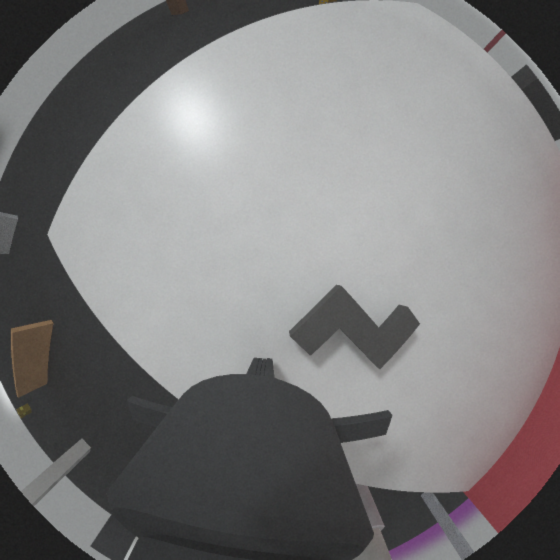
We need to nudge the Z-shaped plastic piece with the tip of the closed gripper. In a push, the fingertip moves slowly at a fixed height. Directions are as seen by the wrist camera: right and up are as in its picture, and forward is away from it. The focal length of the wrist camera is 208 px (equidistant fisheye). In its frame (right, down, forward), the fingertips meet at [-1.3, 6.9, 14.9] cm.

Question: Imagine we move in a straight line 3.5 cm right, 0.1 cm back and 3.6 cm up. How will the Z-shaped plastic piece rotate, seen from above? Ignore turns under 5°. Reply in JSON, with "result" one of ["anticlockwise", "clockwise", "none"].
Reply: {"result": "clockwise"}

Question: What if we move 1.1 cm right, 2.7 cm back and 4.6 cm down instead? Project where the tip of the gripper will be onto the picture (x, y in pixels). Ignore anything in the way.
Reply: [276, 437]

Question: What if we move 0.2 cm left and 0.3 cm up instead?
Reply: [259, 366]

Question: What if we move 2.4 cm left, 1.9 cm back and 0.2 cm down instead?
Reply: [226, 381]
